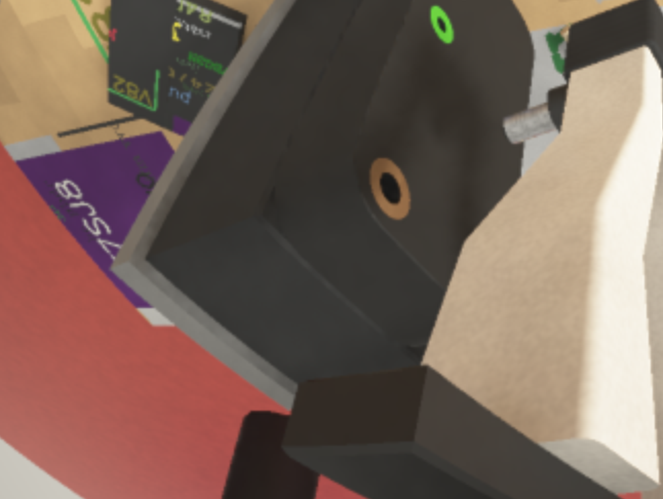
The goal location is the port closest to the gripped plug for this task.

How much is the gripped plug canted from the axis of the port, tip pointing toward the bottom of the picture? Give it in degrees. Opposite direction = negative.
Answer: -2

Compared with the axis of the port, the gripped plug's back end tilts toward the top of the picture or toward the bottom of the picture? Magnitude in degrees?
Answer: 2 deg down

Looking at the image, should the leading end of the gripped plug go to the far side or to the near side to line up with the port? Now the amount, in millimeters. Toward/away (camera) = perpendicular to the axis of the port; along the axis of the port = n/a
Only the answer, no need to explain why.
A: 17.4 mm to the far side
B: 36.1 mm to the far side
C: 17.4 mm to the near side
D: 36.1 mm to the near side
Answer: C

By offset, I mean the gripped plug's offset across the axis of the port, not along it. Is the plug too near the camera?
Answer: No

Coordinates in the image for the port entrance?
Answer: x=390, y=188

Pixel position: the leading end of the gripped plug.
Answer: x=506, y=131

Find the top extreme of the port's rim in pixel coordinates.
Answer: x=384, y=172

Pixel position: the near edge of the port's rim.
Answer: x=381, y=191

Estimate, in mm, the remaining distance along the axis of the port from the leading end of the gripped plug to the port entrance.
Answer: 18.1 mm

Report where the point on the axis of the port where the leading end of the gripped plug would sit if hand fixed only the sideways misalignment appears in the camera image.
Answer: x=473, y=157

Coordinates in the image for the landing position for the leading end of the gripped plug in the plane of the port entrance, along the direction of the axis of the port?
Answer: x=430, y=160

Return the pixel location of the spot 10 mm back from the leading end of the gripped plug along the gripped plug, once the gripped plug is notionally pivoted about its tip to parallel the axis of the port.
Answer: x=552, y=113

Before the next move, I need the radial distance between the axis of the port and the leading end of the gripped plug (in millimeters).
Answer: 17.6
